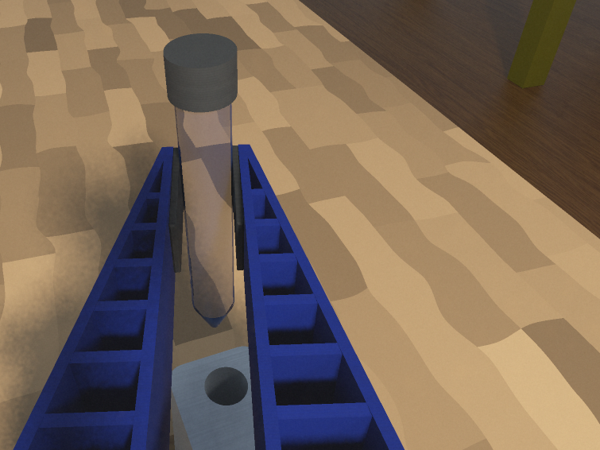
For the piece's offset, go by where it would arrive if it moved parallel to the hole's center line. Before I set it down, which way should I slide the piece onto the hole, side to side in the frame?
Right
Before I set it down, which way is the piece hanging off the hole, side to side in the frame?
Left
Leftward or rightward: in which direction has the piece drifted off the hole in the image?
Leftward
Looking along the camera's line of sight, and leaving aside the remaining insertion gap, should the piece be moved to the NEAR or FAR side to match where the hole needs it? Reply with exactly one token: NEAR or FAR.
NEAR
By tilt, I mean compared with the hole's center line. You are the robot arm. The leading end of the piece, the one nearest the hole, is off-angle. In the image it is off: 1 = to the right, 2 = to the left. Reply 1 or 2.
1
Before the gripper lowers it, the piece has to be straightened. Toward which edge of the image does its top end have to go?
Right
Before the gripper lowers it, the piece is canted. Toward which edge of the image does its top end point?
Left
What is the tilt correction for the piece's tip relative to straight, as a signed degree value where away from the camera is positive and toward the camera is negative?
-4°
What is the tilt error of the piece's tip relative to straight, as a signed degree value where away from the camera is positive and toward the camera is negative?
+4°
